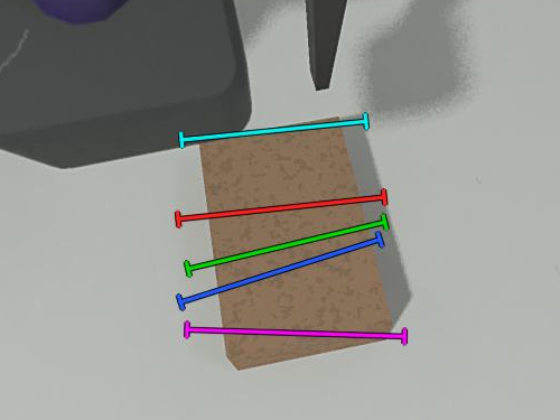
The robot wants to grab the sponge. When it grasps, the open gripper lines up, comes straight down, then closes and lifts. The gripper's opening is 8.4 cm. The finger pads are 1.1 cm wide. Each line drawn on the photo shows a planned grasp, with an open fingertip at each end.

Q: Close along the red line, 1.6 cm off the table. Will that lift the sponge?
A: Yes.
